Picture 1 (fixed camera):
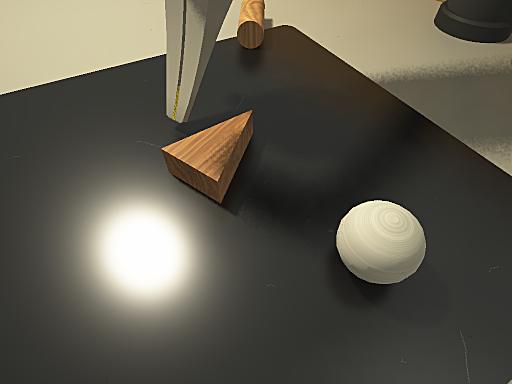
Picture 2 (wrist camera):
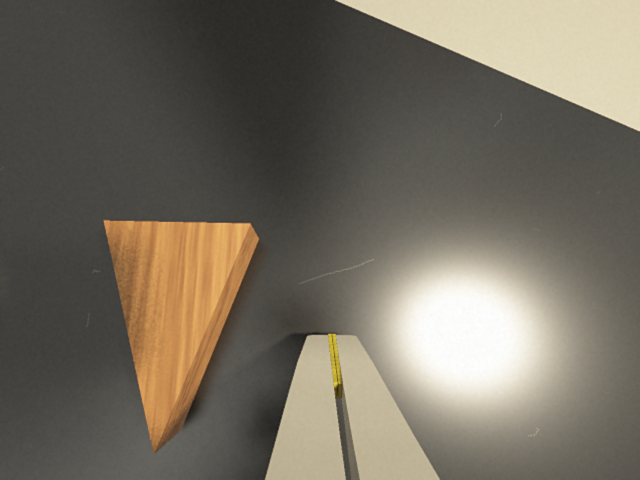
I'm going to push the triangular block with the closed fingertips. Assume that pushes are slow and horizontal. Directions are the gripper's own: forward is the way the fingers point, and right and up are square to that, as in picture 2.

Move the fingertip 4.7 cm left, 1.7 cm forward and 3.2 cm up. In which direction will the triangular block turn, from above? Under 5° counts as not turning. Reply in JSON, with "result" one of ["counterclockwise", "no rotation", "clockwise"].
{"result": "counterclockwise"}
